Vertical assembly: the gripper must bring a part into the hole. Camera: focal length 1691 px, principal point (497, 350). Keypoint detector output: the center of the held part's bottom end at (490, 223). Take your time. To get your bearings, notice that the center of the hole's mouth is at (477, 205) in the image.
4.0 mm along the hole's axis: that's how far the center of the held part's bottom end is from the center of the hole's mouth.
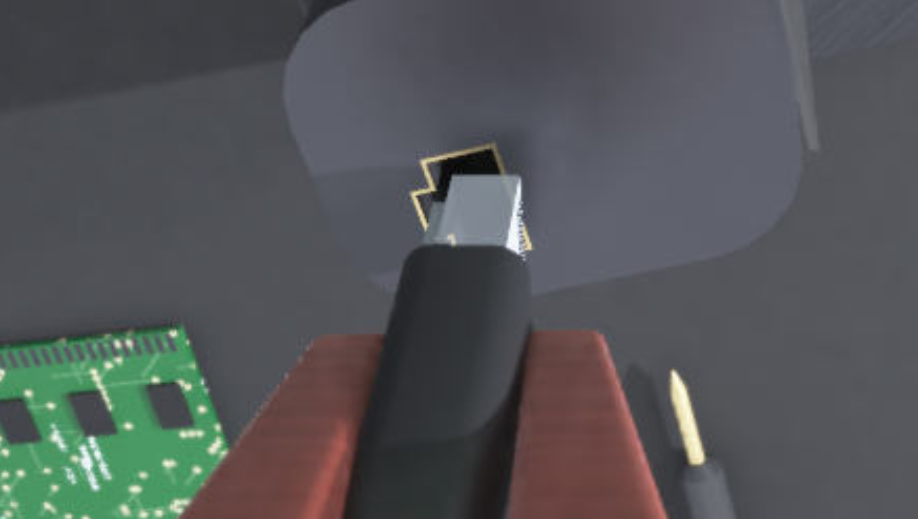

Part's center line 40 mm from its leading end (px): (432, 504)
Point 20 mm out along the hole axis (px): (454, 321)
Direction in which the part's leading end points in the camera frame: [0.11, -0.63, 0.77]
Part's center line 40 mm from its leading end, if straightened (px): (441, 492)
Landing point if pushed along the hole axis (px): (493, 202)
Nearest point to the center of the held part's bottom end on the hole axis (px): (472, 226)
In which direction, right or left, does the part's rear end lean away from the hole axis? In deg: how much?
Left, 1 deg
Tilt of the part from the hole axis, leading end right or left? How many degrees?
Right, 1 deg
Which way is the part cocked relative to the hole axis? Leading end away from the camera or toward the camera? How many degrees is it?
Toward, 2 deg
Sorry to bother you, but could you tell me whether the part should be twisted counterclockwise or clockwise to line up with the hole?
Counterclockwise
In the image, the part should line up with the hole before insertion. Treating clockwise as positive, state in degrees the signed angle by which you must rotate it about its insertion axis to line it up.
-14°
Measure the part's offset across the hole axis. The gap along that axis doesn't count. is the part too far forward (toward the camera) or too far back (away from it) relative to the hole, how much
too far forward, 1 mm
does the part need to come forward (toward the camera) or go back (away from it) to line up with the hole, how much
back, 1 mm
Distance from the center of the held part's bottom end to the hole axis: 2 mm
